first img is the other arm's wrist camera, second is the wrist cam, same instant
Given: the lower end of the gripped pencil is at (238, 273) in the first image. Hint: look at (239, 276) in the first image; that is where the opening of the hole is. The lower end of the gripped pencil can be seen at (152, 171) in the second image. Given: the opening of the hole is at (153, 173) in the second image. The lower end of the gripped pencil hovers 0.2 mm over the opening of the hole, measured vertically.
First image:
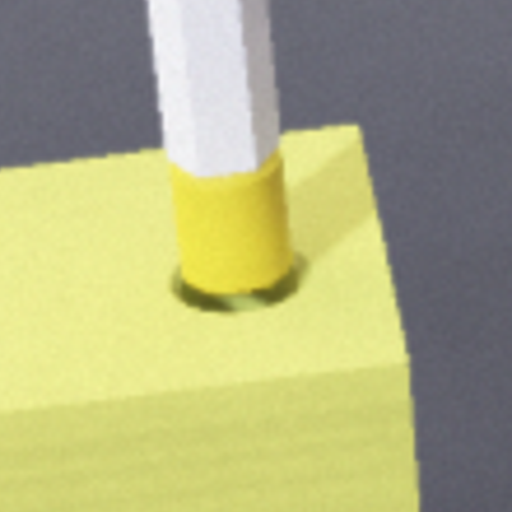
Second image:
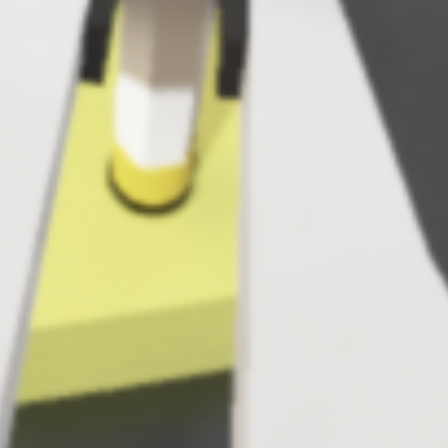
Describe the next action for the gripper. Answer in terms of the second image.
It's lined up and straight, so slide it straight in.
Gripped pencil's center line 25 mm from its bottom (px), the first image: (209, 17)
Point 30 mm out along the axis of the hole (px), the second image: (165, 70)
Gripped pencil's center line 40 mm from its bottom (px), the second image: (167, 25)
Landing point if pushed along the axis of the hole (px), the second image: (152, 171)
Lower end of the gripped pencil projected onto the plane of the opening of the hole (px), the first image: (238, 275)

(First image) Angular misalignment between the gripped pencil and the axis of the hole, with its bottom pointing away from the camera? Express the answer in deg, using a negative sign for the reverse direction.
0
